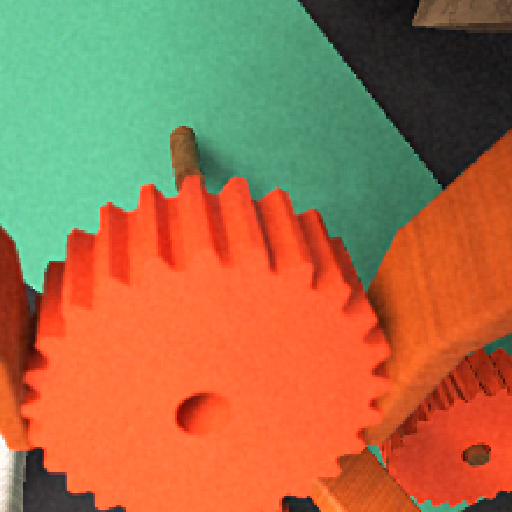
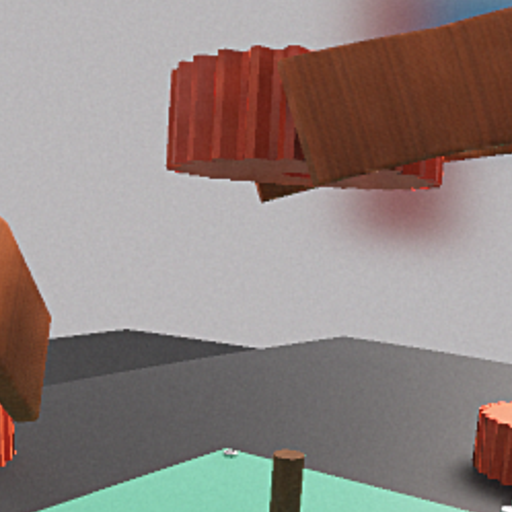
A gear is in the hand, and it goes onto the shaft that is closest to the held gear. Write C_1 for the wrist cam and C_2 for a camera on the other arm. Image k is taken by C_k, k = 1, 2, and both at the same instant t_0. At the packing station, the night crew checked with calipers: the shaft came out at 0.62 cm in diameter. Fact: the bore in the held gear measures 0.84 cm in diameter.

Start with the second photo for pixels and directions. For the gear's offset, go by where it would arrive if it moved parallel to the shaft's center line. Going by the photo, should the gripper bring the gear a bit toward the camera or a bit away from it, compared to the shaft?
A bit toward the camera, 3.4 mm.
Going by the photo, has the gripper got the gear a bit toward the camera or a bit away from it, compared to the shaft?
A bit away from the camera, 3.4 mm.
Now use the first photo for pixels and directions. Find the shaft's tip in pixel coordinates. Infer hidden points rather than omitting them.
(189, 182)
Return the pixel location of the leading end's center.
(193, 336)
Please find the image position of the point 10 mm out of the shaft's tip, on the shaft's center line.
(193, 205)
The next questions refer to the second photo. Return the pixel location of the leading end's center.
(303, 175)
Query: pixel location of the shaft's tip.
(288, 454)
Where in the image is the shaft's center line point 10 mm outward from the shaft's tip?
(292, 403)
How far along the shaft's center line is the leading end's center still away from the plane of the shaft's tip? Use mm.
53.1 mm
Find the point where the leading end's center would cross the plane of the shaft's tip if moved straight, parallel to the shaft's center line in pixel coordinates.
(286, 449)
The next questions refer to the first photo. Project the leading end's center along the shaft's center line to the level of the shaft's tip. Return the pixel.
(173, 182)
